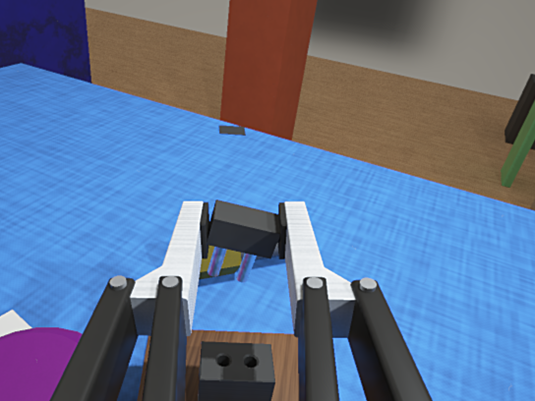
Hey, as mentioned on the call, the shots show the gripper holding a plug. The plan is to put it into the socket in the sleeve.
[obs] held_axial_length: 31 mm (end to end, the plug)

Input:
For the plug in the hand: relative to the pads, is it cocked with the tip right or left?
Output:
left
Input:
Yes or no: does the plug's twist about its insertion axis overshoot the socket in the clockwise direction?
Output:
Yes
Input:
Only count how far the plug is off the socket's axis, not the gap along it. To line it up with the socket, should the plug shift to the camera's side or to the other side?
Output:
the camera's side
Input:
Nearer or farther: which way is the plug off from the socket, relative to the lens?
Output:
Farther
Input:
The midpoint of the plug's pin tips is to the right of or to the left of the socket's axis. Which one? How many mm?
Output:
left, 8.8 mm
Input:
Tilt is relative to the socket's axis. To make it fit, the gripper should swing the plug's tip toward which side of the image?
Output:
Right
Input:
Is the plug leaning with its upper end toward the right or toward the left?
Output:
Its upper end is leaning toward the right.
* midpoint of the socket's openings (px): (237, 360)
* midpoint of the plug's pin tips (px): (227, 275)
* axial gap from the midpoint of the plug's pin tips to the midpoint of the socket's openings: 40.6 mm
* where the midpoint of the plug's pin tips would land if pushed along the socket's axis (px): (219, 341)
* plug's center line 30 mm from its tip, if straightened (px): (234, 215)
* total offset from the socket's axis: 12.6 mm
